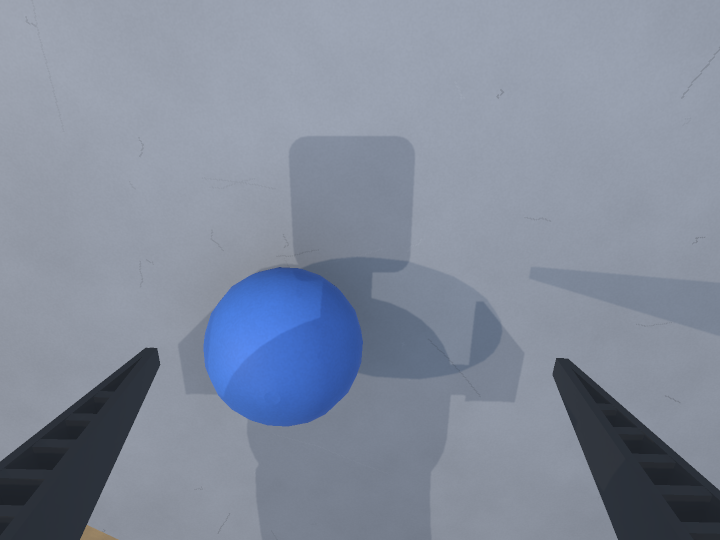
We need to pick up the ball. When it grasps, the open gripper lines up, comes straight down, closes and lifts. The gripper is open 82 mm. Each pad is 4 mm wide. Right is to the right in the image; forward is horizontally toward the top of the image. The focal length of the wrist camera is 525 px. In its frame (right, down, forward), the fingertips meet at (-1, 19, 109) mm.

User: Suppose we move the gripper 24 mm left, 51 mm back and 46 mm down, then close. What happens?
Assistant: It slips out as the fingers close.
